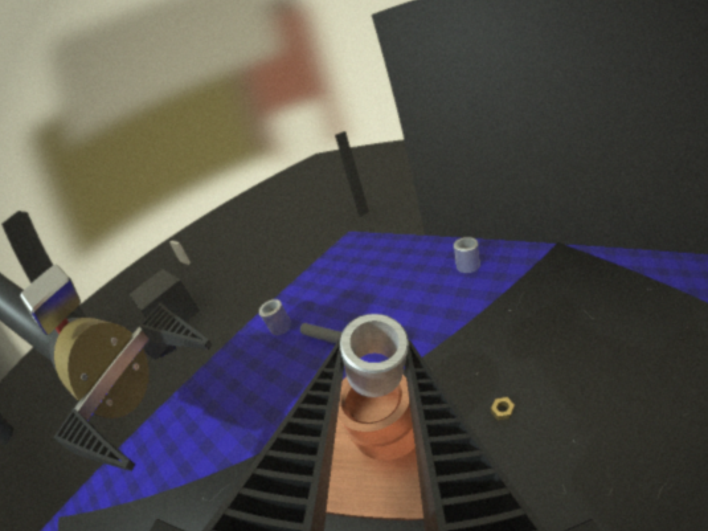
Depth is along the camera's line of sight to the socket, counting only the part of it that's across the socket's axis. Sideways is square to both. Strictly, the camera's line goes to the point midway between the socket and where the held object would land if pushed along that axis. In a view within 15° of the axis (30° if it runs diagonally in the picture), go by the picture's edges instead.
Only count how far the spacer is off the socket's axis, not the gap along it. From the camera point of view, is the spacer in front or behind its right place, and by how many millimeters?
In front, 8.1 mm

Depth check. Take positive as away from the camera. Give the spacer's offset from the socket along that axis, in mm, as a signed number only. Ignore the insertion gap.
-8.1

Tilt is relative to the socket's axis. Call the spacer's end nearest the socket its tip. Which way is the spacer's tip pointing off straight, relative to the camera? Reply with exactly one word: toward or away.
away

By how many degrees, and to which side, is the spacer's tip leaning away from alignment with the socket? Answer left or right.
8.3 degrees, left

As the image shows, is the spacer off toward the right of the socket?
Yes

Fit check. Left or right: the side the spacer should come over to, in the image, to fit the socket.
Left

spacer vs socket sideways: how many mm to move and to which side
7.0 mm, left
